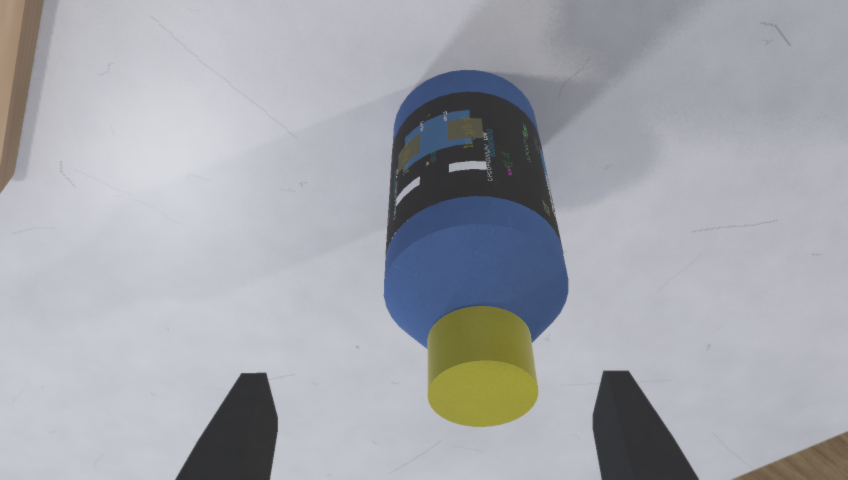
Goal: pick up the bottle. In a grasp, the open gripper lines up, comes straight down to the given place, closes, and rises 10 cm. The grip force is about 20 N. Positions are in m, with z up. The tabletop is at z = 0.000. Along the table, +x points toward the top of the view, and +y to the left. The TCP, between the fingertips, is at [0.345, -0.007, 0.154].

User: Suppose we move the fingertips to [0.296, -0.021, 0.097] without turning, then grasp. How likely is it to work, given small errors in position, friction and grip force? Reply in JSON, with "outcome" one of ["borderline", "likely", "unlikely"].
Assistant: {"outcome": "likely"}

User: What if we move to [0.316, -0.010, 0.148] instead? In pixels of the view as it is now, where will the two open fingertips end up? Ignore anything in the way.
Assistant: [310, 457] and [581, 455]
